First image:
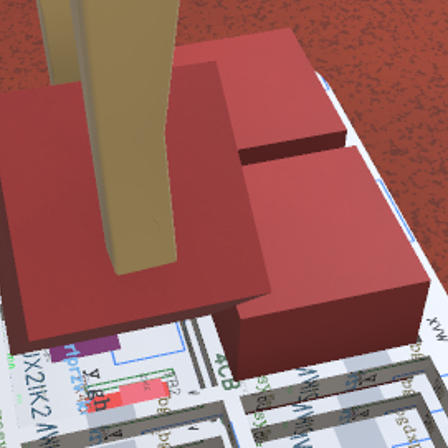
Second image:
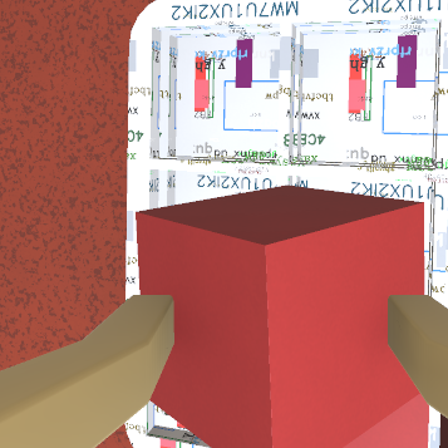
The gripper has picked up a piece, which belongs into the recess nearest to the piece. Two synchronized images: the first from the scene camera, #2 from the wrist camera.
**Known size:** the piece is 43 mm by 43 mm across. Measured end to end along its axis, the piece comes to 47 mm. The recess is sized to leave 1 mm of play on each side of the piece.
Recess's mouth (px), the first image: x=99, y=323
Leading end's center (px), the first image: x=91, y=235
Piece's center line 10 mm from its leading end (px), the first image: x=97, y=227
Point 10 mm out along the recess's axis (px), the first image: x=97, y=297
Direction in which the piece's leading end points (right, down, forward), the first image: [-0.16, 0.32, 0.93]
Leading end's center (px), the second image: x=349, y=276
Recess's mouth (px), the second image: x=357, y=250
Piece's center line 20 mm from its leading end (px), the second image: x=293, y=297
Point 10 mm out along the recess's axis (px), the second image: x=354, y=258
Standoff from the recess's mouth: 31.0 mm
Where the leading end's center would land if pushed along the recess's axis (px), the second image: x=358, y=250
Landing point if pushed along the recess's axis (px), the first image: x=98, y=322
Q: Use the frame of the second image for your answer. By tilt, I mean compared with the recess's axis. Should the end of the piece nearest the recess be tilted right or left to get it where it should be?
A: left
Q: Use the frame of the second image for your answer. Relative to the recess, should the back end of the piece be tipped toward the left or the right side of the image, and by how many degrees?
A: Toward the right side, 33 degrees
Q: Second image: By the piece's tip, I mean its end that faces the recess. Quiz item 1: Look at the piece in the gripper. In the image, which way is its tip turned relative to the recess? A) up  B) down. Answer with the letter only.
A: A
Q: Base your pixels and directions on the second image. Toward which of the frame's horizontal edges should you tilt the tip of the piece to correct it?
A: Toward the bottom edge
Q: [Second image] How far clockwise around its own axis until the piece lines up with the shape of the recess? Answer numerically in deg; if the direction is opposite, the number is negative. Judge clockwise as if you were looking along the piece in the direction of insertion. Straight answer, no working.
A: 2
